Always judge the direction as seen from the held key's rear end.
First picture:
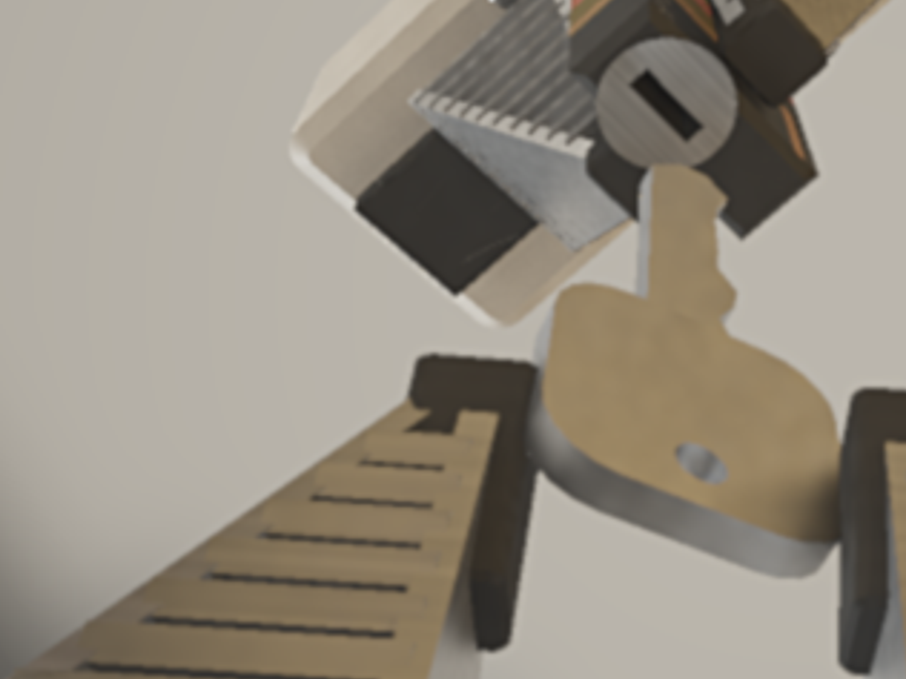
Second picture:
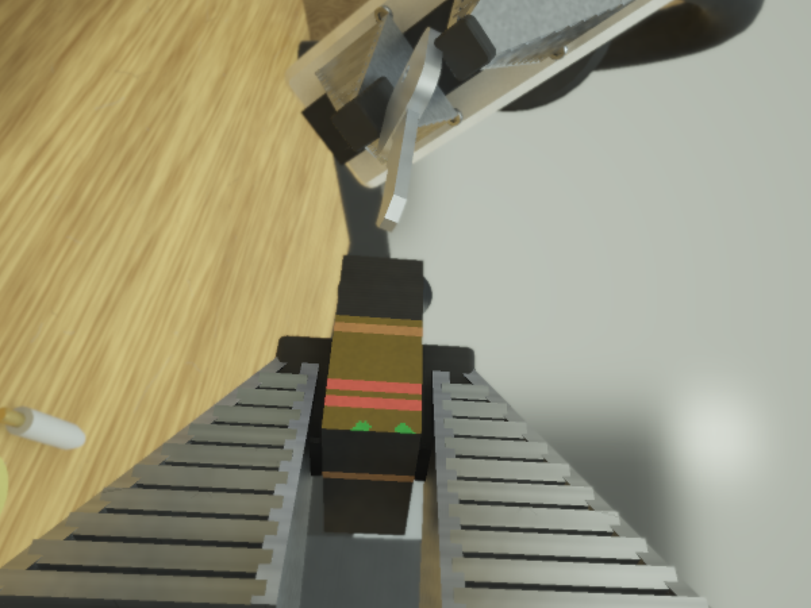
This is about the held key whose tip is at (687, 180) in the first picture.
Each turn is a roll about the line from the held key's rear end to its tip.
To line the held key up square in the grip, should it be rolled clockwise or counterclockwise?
counterclockwise
